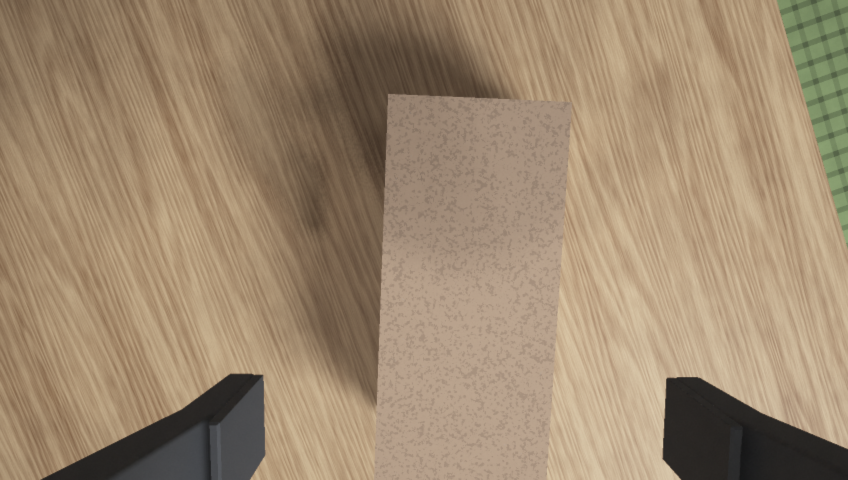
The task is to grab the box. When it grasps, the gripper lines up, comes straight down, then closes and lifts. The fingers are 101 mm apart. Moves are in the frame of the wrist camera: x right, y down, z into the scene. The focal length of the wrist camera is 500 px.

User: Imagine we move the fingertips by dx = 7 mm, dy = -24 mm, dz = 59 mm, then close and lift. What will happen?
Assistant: The fingers miss it, and close on air.

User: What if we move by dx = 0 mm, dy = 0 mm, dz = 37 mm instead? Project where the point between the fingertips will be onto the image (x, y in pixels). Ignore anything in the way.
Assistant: (455, 377)

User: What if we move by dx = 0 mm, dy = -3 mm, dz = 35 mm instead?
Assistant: (455, 367)
